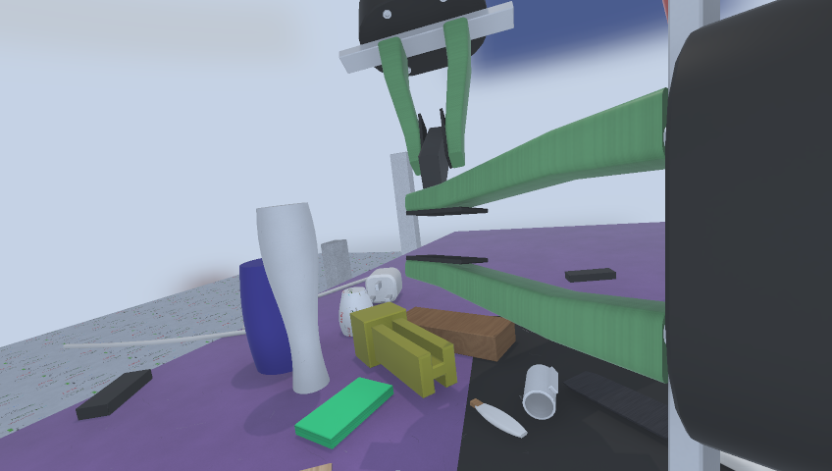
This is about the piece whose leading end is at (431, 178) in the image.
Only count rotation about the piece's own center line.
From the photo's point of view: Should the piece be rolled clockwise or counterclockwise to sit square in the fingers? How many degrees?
5 deg counterclockwise
